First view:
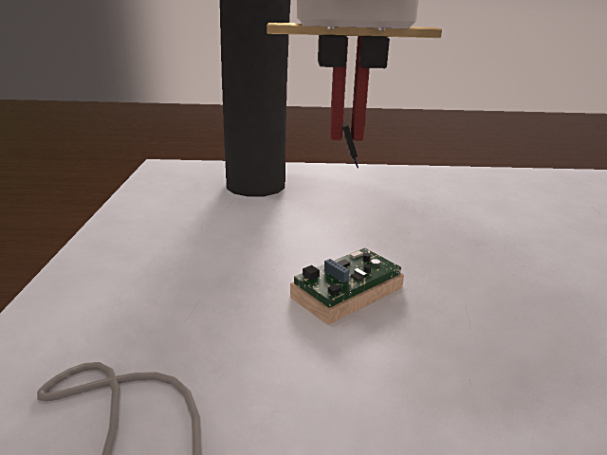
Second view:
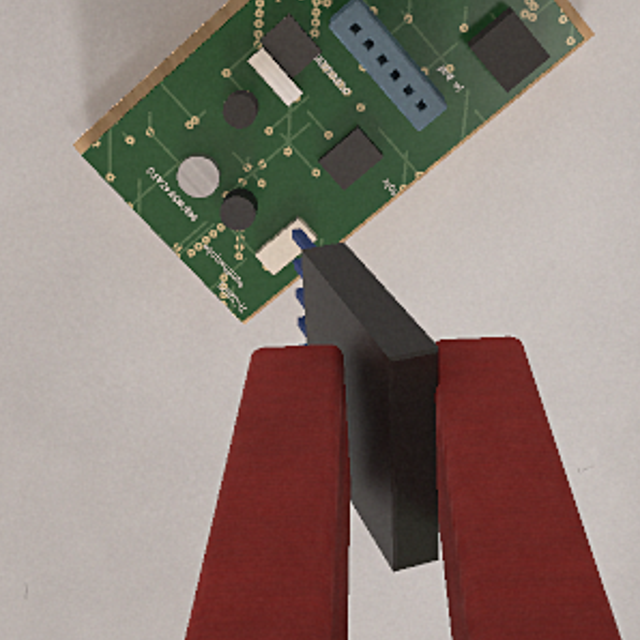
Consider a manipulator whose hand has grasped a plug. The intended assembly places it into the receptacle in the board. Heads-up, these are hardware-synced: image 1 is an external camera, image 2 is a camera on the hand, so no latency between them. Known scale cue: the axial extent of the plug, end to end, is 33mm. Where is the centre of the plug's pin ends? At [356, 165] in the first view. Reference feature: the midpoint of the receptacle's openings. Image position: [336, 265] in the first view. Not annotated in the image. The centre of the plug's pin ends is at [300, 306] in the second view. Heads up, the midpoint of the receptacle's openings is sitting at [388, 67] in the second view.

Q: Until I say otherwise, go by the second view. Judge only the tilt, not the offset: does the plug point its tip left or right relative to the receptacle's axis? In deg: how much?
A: 20 deg left

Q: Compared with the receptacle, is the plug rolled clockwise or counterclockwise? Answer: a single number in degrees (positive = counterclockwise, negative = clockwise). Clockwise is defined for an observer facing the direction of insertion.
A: -38

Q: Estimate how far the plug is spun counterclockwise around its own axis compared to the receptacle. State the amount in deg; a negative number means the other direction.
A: -38

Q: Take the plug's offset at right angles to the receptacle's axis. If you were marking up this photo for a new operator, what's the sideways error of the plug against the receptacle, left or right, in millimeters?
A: Left, 11.5 mm

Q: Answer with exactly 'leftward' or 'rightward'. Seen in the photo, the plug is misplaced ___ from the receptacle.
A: leftward

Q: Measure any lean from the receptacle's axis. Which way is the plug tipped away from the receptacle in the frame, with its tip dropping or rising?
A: rising

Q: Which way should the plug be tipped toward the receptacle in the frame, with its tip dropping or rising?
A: dropping

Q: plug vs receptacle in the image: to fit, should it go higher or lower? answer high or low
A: high

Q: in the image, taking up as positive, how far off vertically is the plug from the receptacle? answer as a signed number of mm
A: -12.9 mm
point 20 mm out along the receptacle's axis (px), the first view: [338, 243]
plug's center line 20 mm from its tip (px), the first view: [349, 141]
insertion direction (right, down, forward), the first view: [-0.02, 0.90, 0.44]
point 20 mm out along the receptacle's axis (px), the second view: [391, 88]
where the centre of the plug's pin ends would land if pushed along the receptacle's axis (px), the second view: [322, 141]
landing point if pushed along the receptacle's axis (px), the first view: [350, 257]

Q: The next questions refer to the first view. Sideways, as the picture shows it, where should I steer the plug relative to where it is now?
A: Further left

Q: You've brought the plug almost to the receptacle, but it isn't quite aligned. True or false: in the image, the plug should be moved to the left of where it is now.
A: True

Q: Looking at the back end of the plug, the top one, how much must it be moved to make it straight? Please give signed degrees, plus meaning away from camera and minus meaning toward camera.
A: -4°

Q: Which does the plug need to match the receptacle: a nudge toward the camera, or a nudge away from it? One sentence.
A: It needs a nudge toward the camera.

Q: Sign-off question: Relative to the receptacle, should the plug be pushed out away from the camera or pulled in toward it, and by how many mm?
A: In toward the camera, 13.7 mm

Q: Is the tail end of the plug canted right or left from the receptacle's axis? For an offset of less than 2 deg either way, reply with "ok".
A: left

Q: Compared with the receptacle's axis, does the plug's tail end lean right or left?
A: left
